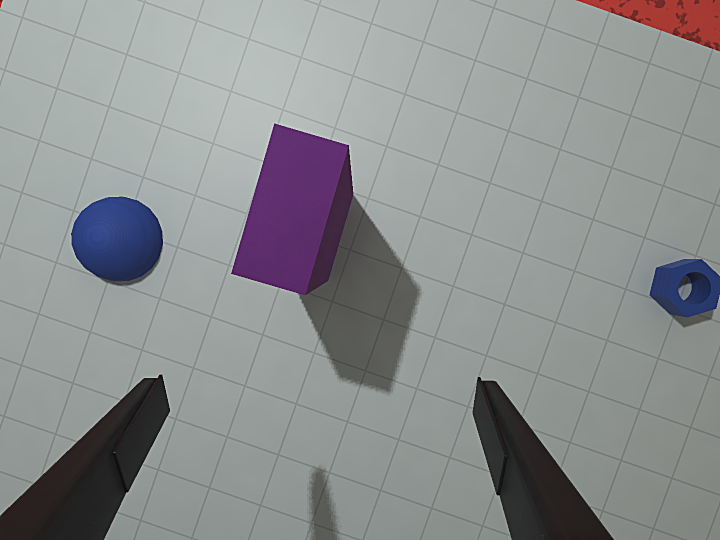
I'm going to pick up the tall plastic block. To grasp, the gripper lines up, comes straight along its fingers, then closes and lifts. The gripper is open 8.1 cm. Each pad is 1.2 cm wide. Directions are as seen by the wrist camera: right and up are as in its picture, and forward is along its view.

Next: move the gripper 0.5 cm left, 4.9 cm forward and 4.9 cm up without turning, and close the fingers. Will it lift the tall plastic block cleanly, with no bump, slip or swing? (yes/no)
yes
